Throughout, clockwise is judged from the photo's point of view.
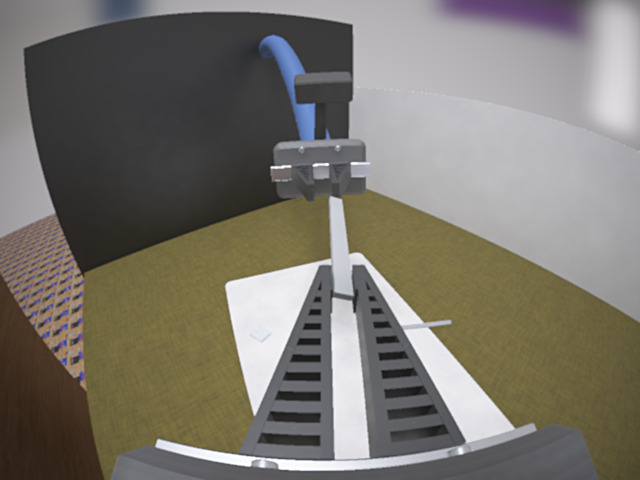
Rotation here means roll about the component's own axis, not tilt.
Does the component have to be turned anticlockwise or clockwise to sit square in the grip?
Anticlockwise
